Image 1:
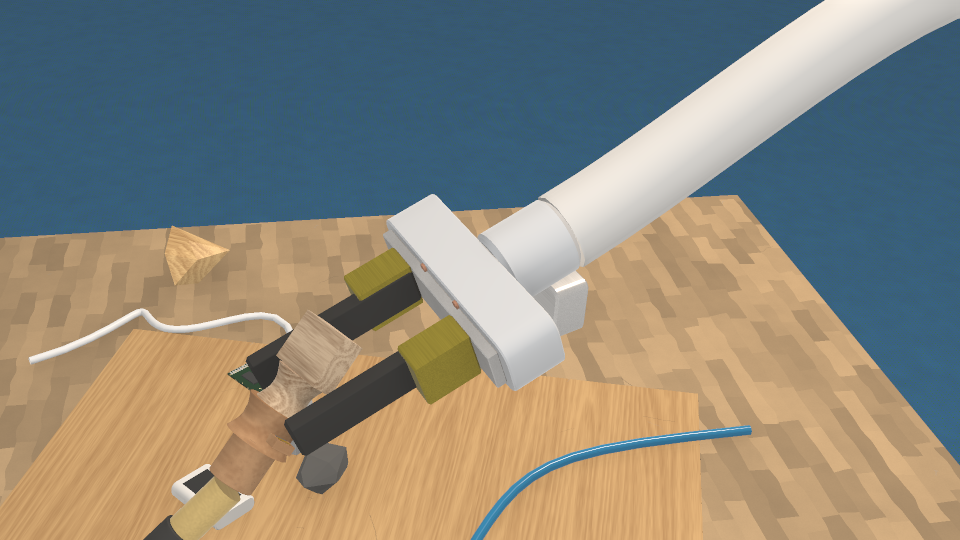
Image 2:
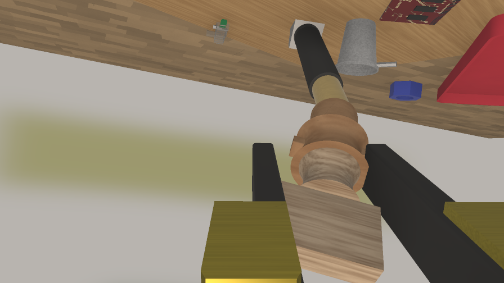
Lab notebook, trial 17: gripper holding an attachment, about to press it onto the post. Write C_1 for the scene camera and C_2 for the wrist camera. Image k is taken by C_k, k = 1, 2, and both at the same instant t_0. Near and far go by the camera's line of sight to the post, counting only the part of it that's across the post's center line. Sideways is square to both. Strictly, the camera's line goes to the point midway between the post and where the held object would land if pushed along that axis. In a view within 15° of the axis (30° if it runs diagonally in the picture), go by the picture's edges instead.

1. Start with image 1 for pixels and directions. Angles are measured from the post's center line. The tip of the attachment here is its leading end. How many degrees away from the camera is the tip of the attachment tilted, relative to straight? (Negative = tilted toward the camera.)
-6°

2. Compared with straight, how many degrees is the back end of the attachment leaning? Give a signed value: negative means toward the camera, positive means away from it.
+6°

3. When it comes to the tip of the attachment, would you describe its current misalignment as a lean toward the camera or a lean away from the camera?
Toward

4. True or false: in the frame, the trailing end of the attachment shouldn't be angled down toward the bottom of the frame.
False

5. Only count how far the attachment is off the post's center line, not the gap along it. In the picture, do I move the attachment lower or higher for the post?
Move it lower in the picture.

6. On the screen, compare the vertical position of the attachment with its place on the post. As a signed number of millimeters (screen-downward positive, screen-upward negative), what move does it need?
+1.5 mm
